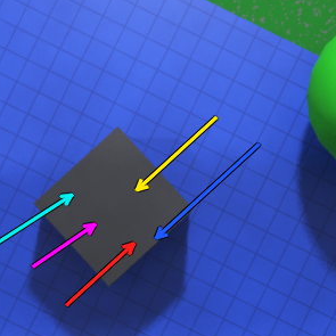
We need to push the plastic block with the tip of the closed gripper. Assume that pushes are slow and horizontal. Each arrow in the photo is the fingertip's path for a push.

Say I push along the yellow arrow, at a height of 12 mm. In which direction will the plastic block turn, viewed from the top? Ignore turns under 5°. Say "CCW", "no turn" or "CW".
no turn
